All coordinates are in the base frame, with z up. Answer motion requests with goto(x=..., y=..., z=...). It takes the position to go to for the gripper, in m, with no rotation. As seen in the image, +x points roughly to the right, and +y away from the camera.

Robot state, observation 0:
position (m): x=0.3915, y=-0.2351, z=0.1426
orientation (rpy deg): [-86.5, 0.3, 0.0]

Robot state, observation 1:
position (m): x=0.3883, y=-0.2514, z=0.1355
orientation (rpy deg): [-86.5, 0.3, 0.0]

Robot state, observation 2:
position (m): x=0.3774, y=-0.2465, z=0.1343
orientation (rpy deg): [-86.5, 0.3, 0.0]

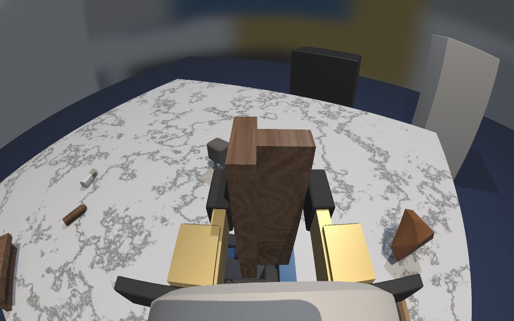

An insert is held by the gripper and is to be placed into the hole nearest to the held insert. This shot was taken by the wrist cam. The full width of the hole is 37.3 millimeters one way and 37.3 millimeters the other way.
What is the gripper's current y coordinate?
-0.2465 m

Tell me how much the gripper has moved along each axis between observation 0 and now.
x=-0.0141, y=-0.0114, z=-0.0083

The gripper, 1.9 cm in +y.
goto(x=0.3774, y=-0.2275, z=0.1343)

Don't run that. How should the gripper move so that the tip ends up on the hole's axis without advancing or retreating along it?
goto(x=0.3580, y=-0.2545, z=0.1343)
